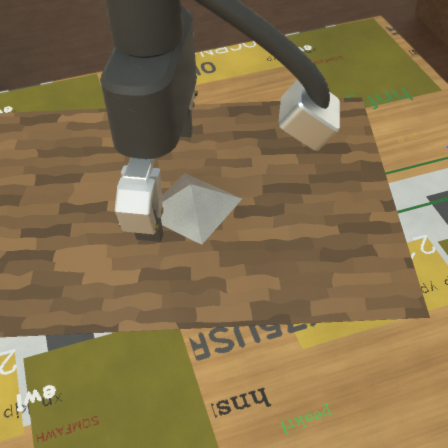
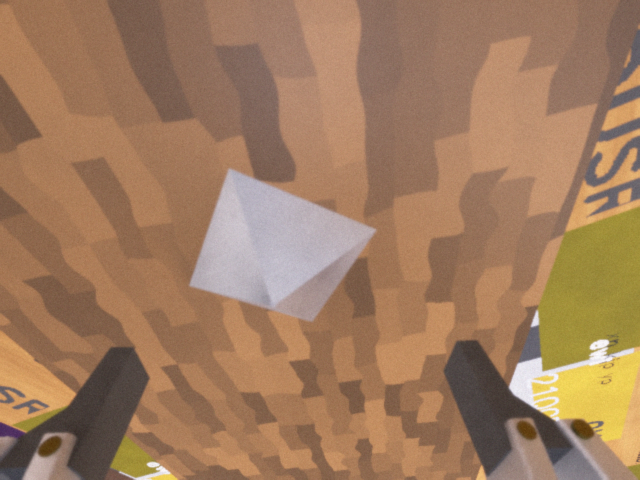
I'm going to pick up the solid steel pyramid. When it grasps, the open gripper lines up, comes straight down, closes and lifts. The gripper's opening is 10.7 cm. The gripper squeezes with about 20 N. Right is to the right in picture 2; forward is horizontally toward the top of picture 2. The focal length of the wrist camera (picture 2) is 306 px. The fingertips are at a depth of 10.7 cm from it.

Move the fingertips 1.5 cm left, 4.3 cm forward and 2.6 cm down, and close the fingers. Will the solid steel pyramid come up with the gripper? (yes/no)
no
